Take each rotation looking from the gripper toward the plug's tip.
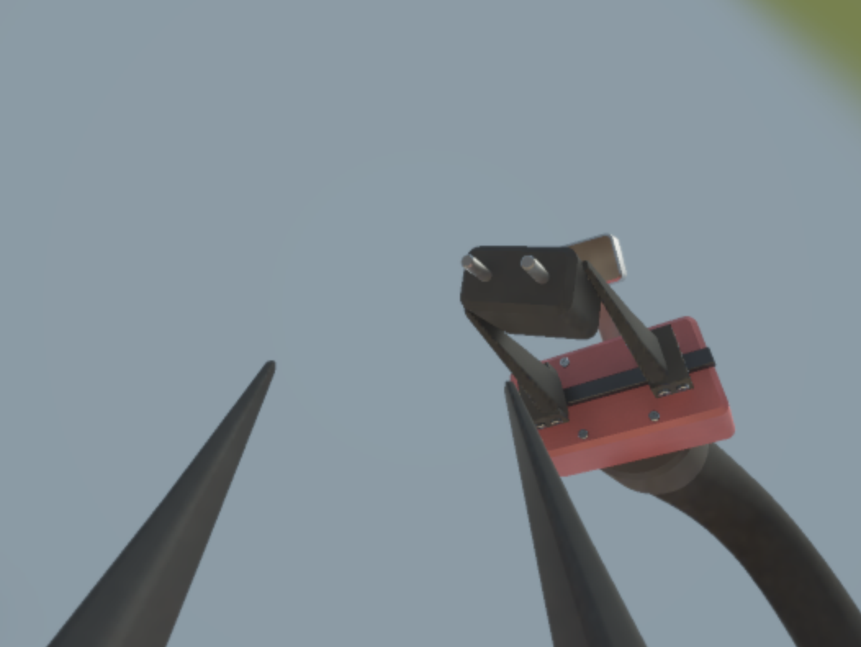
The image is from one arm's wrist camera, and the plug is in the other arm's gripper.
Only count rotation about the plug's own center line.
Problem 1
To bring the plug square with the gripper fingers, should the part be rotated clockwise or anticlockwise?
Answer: Clockwise
